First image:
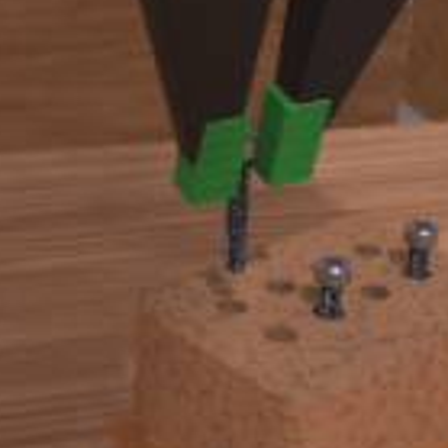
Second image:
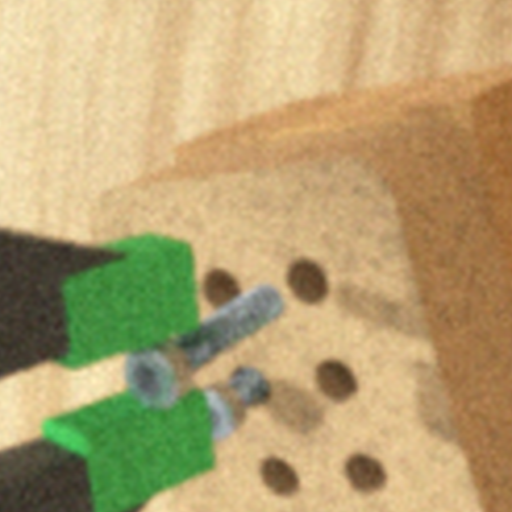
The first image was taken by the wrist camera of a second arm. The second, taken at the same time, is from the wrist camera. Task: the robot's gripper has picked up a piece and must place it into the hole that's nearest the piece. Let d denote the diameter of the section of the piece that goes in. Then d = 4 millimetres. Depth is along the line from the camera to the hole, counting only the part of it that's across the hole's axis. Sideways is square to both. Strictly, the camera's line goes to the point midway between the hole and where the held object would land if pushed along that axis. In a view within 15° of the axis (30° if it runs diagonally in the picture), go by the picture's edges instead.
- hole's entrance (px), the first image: (231, 306)
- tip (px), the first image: (234, 269)
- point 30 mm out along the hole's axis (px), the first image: (239, 146)
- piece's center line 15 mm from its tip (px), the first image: (238, 189)
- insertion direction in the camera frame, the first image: [-0.01, 0.90, 0.44]
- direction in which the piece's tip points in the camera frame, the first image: [-0.01, 0.90, 0.44]
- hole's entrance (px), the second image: (307, 282)
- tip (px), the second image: (270, 299)
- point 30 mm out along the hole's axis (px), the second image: (167, 375)
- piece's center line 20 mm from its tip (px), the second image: (173, 362)
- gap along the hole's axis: 7.8 mm
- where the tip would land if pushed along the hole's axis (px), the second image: (302, 279)
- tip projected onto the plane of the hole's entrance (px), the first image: (232, 308)

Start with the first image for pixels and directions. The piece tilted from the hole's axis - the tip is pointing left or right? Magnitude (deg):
0°

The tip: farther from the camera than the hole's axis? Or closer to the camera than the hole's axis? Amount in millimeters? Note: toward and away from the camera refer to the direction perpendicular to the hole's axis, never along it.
closer, 0.7 mm
